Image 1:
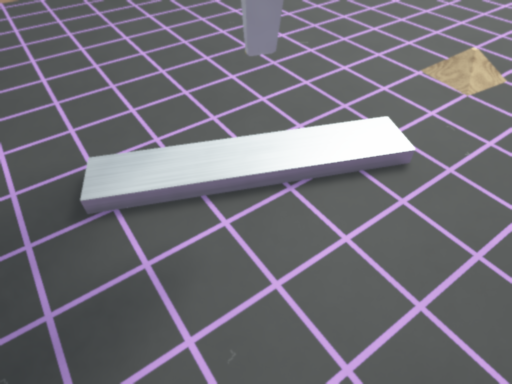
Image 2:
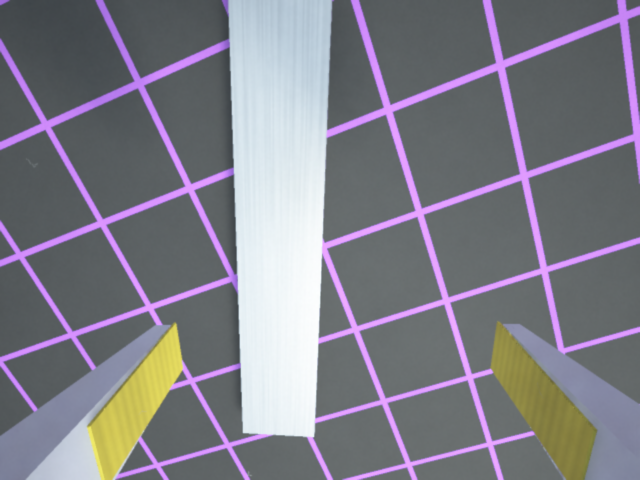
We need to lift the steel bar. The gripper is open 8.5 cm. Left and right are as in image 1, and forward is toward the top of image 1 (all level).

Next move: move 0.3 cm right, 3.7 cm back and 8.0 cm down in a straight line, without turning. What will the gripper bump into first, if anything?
Nothing
